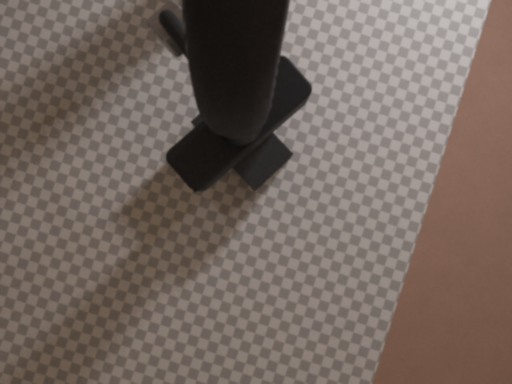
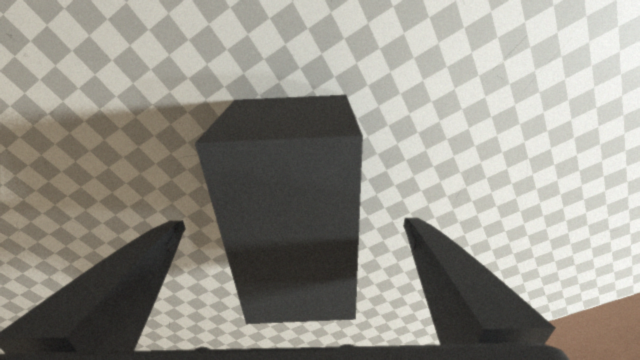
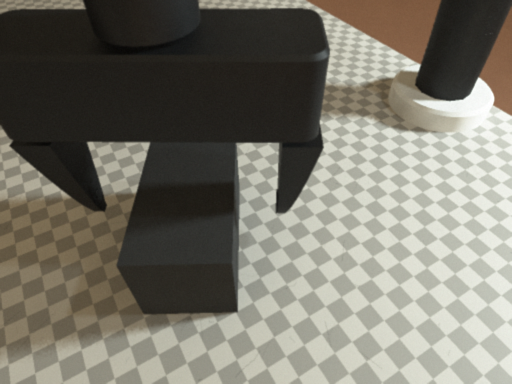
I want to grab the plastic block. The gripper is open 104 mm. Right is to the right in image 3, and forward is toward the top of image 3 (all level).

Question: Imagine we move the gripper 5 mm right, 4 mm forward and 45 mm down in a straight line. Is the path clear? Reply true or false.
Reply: false
